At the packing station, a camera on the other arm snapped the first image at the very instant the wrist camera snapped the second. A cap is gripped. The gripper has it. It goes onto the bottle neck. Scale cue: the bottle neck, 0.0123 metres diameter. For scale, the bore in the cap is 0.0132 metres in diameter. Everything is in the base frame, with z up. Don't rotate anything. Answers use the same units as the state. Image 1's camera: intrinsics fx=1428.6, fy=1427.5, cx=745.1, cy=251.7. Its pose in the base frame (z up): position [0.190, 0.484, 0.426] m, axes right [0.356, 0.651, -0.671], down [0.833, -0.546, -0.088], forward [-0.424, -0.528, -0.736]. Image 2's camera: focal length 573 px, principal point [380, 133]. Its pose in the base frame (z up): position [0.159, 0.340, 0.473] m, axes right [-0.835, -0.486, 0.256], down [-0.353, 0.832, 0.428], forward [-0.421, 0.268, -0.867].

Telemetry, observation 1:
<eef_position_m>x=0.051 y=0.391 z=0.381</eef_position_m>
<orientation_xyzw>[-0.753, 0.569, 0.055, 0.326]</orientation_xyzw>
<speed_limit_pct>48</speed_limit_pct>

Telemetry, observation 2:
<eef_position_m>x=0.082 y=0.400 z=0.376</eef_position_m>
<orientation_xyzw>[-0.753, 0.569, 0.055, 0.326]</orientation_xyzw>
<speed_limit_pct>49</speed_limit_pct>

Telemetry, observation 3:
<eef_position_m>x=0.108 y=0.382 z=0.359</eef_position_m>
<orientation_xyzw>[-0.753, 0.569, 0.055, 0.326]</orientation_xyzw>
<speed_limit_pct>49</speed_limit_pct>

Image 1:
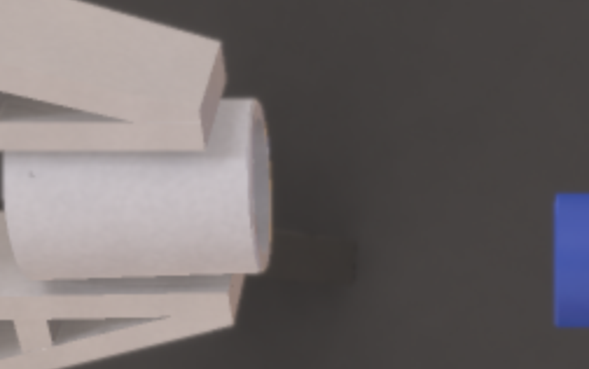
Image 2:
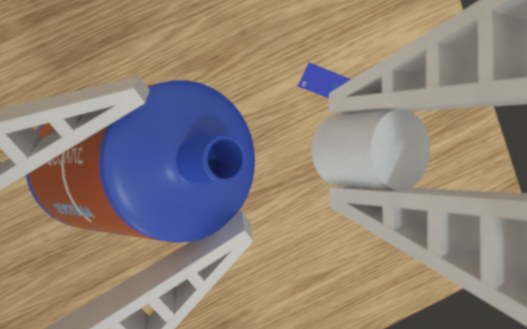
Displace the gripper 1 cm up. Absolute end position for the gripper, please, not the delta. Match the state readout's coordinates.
x=0.108 y=0.382 z=0.369
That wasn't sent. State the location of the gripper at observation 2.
x=0.082 y=0.400 z=0.376
